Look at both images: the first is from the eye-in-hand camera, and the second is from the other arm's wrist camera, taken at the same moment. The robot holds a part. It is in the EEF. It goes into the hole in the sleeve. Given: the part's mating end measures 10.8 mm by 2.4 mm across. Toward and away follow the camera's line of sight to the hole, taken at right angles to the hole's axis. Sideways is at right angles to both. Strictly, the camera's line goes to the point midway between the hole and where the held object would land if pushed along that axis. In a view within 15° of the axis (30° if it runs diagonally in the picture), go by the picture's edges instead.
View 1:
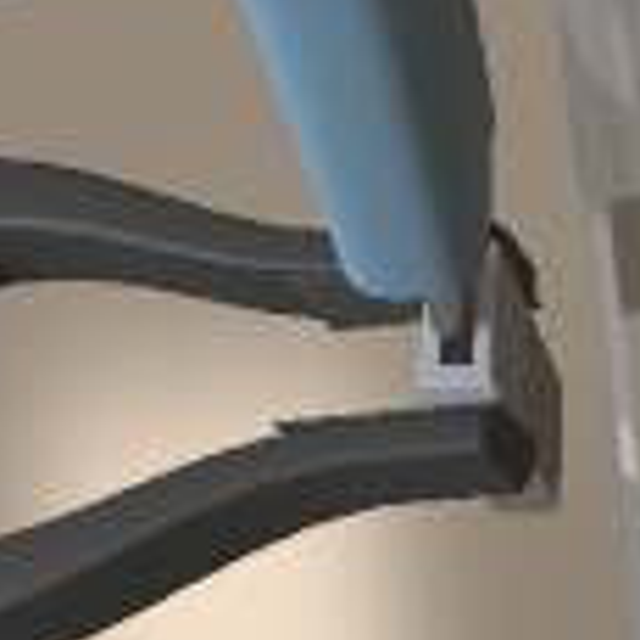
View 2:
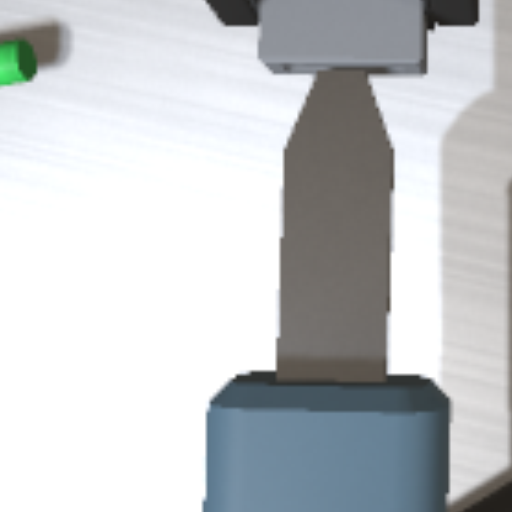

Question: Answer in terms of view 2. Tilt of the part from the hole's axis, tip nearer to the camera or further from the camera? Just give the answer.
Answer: nearer
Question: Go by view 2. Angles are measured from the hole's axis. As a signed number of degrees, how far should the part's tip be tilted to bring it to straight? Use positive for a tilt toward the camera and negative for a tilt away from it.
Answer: -6°
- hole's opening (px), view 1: (458, 311)
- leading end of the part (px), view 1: (454, 312)
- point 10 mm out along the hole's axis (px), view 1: (439, 272)
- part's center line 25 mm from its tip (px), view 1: (427, 212)
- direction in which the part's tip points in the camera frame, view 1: [0.06, 0.50, 0.87]
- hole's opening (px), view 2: (344, 69)
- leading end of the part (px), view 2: (342, 70)
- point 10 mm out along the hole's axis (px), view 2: (341, 168)
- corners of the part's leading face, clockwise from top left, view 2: (318, 69), (364, 70), (366, 71), (320, 70)
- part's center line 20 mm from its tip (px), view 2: (335, 272)
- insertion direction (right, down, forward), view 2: [0.01, -0.98, 0.19]
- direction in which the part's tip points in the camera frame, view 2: [0.02, -1.00, 0.09]
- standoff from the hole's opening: 0.2 mm
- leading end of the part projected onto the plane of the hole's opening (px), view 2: (342, 68)
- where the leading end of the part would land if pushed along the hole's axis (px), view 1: (455, 312)
